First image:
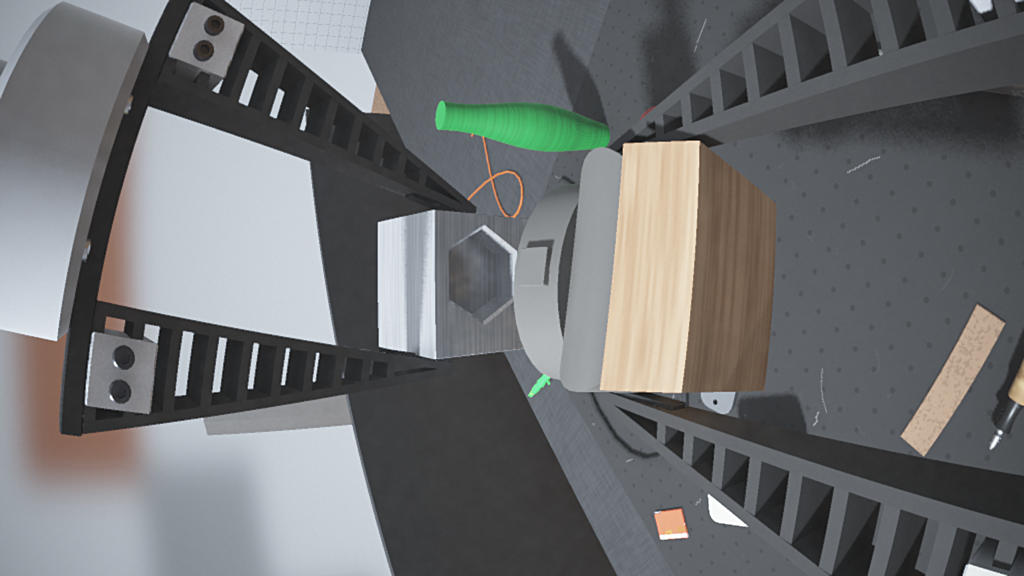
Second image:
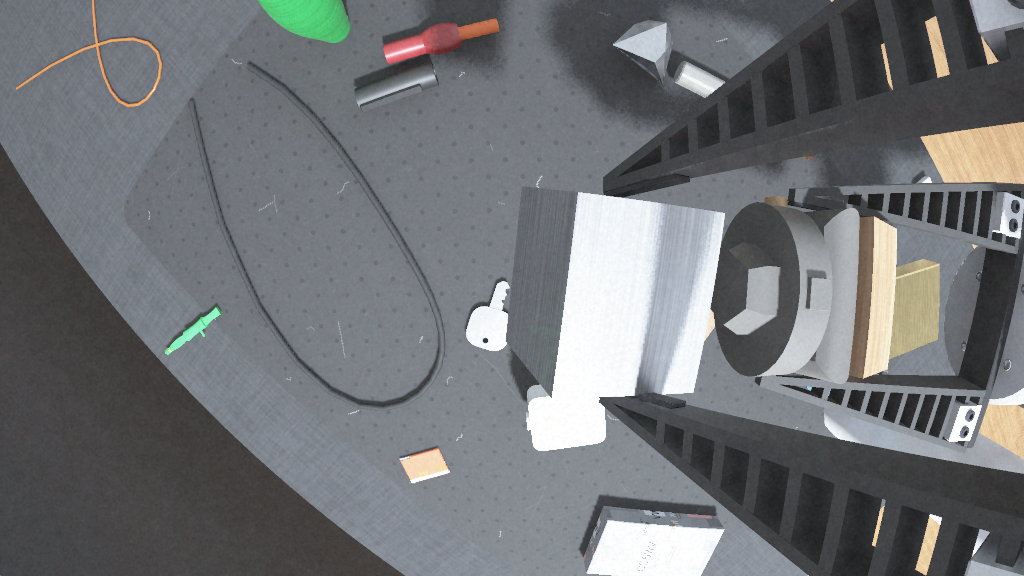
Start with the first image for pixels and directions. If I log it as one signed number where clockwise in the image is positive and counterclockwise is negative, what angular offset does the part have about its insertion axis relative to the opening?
10°
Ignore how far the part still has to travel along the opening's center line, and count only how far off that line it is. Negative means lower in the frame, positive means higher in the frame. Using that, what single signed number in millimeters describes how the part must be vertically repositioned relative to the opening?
+2 mm
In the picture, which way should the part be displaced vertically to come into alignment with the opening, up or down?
Up
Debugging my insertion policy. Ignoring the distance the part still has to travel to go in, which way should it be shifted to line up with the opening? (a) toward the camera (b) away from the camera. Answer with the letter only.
a
